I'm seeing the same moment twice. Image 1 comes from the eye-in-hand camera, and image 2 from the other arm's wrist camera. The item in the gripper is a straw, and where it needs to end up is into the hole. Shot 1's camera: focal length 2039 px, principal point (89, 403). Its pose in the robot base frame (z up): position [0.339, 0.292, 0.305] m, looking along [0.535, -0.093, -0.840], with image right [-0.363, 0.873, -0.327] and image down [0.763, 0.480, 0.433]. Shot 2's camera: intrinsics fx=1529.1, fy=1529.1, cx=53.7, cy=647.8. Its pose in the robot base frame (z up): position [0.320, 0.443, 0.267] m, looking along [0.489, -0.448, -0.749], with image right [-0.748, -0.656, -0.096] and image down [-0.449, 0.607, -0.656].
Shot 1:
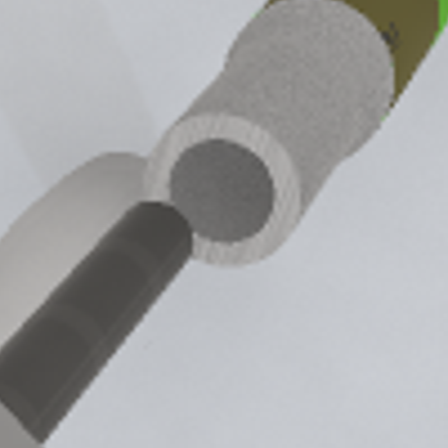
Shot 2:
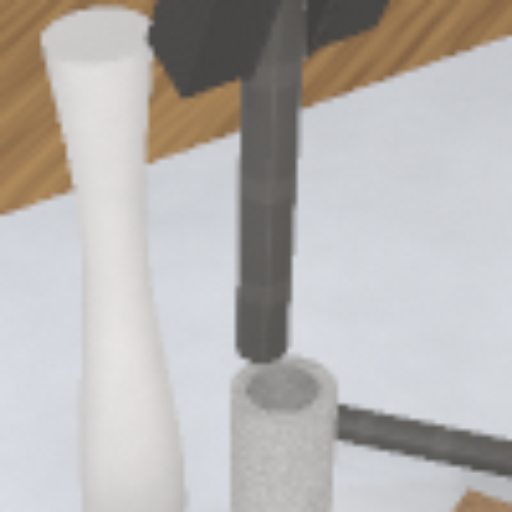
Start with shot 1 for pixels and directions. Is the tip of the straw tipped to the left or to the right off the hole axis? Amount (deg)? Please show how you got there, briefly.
Tip at (155, 238)
30 mm back along its center line: (70, 338)
If it were straight, that would be at (68, 344)
The difference has a component of 2.1 px to the right
At about 9.28 px/mm, that's 2.1 / 9.28 = 0.2 mm
Its tail end leans asin(0.2 / 30) = 0° that way
So: 0 degrees
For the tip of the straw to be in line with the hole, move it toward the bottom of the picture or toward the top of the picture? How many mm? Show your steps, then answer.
Tip at (155, 238), hole at (221, 191)
Gap along the axis ≈ 3.1 mm
Pushed straight in, it lands at (163, 228)
Its miss has a component of 44.2 px toward the bottom of the picture
Scale that way ≈ 8.09 px/mm
Offset = 44.2 / 8.09 = 5.5 mm
So: 5.5 mm up
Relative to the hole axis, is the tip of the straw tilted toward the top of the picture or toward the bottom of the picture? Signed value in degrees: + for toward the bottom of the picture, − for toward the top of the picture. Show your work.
Tip at (155, 238)
30 mm back along its center line: (70, 338)
If it were straight, that would be at (68, 344)
The difference has a component of 6.5 px toward the top of the picture
At about 8.8 px/mm, that's 6.5 / 8.8 = 0.7 mm
Its tail end leans asin(0.7 / 30) = 1° that way, so its tip points toward the bottom of the picture
So: 1
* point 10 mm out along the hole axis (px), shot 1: (196, 223)
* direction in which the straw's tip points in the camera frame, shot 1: [0.32, -0.41, 0.85]
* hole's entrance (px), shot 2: (283, 389)
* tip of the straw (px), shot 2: (261, 346)
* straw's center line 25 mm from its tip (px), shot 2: (266, 224)
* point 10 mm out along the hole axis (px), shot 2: (284, 342)
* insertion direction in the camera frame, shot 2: [0.10, 0.66, 0.75]
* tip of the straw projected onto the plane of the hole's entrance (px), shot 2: (261, 360)
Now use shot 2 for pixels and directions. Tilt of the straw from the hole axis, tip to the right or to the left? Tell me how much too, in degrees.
1 degree left
